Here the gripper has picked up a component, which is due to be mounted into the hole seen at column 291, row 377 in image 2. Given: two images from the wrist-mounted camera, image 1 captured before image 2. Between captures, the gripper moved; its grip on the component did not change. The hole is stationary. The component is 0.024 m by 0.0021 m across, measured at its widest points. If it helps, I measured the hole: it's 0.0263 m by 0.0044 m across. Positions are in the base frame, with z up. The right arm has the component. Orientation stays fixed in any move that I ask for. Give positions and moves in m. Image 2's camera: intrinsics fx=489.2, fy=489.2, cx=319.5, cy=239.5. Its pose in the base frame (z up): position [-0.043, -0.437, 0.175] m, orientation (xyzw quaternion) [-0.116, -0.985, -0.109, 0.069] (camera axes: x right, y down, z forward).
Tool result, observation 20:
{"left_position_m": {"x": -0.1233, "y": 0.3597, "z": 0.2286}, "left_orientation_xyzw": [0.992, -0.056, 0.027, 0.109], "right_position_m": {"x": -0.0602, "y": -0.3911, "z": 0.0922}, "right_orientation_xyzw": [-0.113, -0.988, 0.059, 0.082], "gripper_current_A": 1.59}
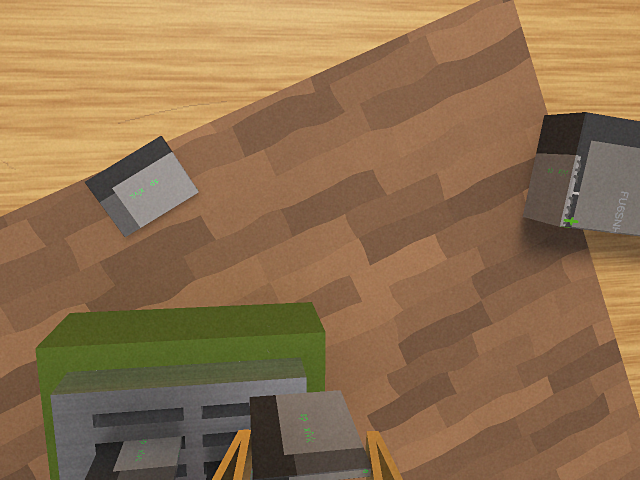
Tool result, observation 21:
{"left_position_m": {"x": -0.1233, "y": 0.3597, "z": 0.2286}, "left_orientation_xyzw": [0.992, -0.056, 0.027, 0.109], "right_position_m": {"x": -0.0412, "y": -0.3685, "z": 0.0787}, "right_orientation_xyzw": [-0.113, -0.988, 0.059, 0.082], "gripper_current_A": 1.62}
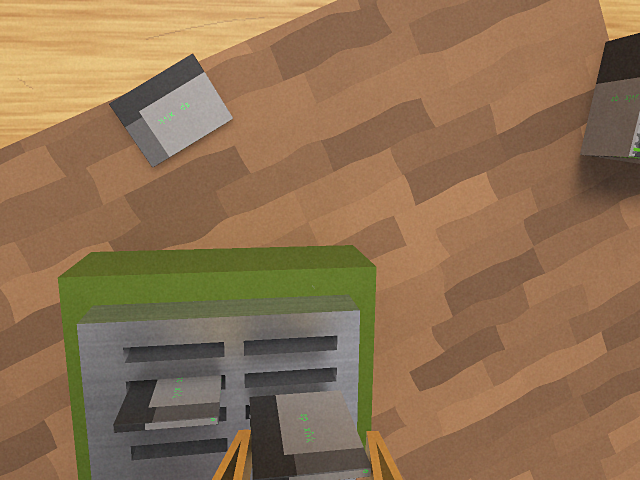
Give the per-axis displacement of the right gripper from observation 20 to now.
{"x": 0.0190, "y": 0.0226, "z": -0.0135}
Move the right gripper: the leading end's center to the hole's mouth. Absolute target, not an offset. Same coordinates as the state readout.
{"x": -0.0412, "y": -0.3683, "z": 0.0676}
